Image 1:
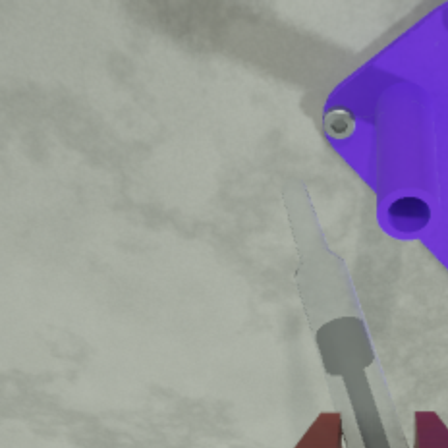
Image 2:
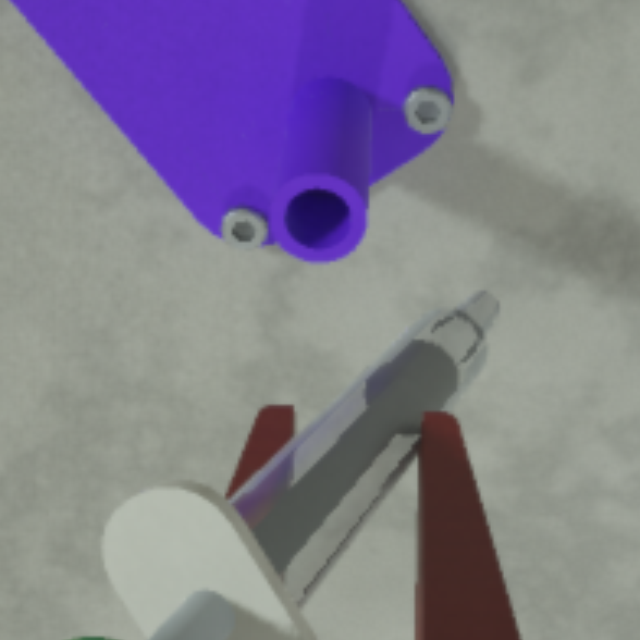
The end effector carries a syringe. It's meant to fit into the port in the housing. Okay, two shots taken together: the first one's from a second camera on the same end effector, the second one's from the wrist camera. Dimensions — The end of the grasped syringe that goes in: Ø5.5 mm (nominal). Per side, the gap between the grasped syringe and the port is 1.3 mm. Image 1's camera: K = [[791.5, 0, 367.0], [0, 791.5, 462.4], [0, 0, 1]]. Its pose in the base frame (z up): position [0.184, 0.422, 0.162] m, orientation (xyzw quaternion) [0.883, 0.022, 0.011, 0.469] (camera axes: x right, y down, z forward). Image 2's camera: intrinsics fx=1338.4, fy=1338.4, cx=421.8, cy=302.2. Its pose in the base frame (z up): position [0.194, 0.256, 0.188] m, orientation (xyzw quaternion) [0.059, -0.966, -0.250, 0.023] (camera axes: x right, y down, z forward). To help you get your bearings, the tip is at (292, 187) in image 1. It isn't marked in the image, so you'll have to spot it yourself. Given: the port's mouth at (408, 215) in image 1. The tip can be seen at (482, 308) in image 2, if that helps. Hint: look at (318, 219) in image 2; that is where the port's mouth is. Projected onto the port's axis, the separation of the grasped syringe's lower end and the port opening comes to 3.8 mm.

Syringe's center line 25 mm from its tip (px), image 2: (431, 365)
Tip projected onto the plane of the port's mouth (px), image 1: (294, 174)
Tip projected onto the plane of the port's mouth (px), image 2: (480, 293)
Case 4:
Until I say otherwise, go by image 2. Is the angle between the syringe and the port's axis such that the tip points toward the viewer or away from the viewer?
Away
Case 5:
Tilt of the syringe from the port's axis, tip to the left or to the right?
Right
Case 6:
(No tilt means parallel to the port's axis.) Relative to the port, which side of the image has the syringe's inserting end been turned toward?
Right
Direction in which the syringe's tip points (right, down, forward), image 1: [-0.29, -0.90, 0.33]
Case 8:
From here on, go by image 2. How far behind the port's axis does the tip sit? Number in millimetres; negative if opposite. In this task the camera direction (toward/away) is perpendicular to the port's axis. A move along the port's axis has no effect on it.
10.3
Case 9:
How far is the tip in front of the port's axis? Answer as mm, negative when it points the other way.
-10.3
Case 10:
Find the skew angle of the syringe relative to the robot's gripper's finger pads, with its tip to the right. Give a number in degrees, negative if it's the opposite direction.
17
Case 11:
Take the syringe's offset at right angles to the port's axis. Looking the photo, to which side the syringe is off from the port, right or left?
Right
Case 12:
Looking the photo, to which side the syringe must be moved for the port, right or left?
Left
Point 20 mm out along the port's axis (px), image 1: (411, 290)
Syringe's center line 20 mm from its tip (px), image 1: (323, 282)
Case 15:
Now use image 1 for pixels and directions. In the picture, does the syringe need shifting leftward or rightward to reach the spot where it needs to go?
It needs shifting rightward.
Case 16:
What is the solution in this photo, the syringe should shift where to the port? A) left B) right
B
